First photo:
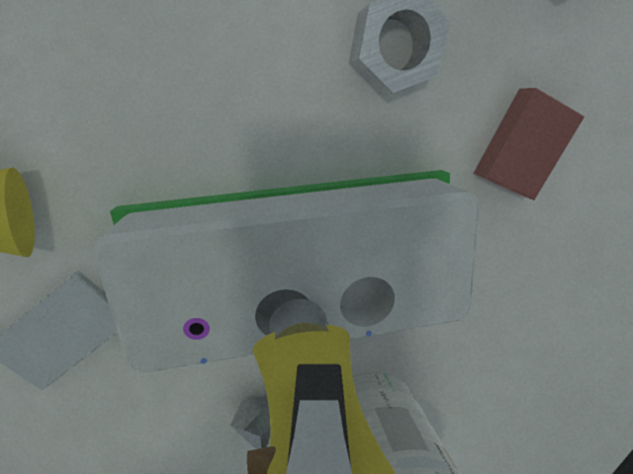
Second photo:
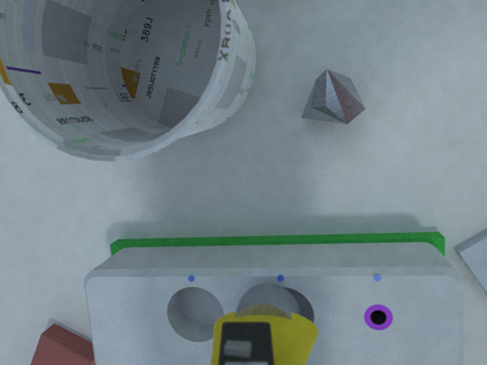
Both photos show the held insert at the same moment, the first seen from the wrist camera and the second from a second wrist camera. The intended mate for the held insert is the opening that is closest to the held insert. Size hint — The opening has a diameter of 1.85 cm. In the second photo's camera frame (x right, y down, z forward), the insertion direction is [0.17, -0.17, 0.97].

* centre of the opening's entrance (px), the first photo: [284, 315]
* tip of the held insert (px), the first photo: [297, 323]
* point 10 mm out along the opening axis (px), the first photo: [287, 333]
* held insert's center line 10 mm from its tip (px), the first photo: [301, 342]
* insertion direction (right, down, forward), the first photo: [-0.16, -0.34, 0.93]
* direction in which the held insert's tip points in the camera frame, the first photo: [-0.16, -0.34, 0.93]
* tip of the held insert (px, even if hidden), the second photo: [269, 311]
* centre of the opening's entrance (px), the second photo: [283, 316]
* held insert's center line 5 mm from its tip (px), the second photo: [267, 319]
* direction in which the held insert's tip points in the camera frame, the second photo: [0.17, -0.17, 0.97]
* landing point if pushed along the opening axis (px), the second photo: [269, 308]
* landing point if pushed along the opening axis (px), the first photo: [297, 319]

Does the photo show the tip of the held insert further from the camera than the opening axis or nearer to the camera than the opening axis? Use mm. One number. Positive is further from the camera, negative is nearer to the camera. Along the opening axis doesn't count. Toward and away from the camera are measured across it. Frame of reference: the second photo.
-1.4

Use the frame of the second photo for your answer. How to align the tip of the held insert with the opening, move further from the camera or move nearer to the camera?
further

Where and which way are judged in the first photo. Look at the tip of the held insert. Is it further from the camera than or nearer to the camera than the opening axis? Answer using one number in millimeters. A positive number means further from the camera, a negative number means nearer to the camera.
2.6

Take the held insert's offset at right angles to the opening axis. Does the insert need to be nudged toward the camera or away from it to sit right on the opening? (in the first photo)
Toward it
